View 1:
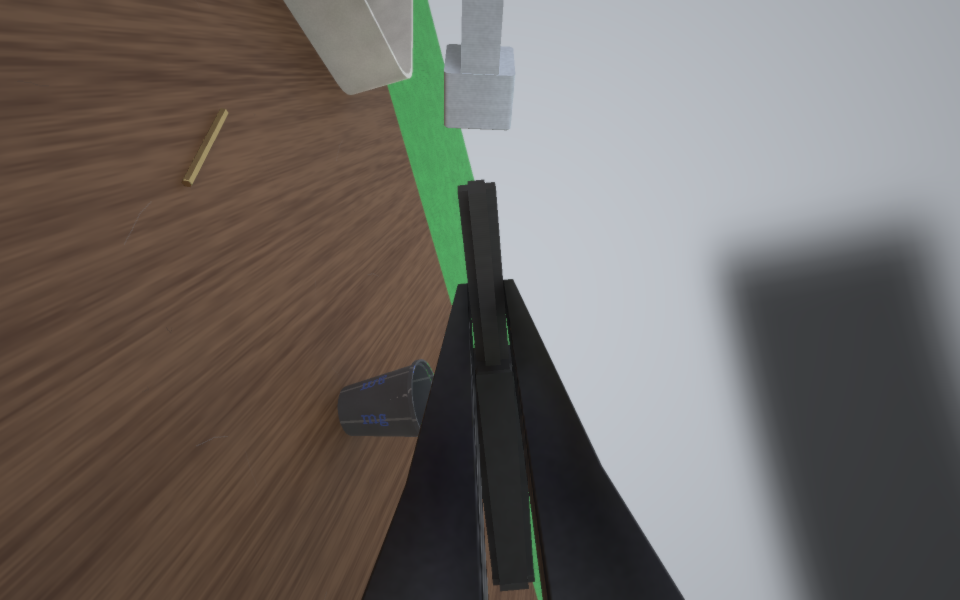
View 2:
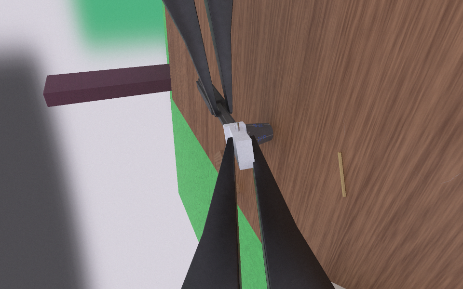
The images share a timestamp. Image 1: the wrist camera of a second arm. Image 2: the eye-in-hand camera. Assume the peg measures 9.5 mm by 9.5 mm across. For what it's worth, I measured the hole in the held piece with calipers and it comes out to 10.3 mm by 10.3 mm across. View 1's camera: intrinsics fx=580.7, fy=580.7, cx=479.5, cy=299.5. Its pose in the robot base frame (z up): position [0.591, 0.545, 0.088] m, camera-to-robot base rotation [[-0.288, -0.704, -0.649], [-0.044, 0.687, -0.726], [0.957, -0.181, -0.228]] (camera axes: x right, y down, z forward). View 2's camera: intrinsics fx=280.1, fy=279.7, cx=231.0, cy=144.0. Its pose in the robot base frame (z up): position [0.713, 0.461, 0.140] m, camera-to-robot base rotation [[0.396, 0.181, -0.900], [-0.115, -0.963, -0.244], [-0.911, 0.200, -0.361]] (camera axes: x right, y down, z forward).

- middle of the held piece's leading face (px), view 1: (477, 113)
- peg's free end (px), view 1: (476, 186)
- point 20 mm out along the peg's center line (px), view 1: (468, 103)
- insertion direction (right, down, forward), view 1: [0.09, 0.85, 0.52]
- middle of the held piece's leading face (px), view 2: (234, 132)
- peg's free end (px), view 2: (232, 128)
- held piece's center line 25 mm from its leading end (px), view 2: (238, 139)
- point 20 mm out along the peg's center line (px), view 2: (238, 138)
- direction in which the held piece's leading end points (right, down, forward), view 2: [-0.07, -0.20, 0.98]
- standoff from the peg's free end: 18.7 mm
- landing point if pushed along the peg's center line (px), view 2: (228, 123)
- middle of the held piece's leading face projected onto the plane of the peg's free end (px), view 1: (484, 192)
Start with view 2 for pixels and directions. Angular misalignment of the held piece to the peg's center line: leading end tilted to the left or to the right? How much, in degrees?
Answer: 9.1° right
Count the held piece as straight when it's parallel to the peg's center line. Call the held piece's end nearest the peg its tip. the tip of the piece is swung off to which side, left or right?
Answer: right
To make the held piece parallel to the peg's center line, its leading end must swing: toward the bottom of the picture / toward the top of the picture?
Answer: up
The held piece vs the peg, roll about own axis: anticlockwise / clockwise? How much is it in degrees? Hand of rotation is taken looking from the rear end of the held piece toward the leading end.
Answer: 2.8° clockwise
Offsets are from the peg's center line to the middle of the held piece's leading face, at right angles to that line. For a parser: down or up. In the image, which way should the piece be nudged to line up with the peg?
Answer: down
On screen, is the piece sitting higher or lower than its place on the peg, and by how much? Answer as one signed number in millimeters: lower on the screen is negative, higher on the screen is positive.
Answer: +4.1 mm
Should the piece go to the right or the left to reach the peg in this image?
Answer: The right
